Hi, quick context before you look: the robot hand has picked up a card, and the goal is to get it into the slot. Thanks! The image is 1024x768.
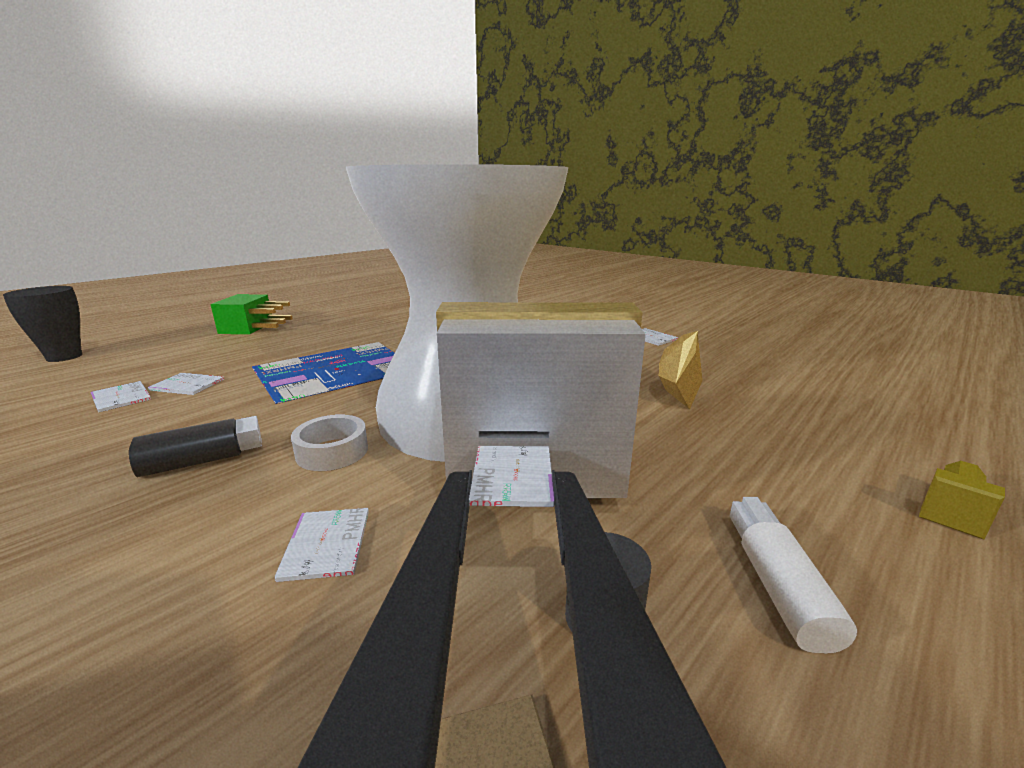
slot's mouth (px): (513,434)
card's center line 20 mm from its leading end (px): (512,480)
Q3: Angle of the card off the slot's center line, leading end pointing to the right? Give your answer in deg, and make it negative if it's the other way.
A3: 1
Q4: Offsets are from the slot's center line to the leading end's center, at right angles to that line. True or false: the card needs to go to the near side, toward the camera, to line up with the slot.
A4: True
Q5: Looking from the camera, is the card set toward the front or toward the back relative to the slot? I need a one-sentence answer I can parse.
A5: It is set toward the back.
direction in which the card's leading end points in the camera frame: [0.02, -0.36, 0.93]
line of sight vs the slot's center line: 29°
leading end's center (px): (513,448)
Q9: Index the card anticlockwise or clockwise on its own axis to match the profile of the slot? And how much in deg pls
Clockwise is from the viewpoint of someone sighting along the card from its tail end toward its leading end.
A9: 0°
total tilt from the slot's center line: 2°
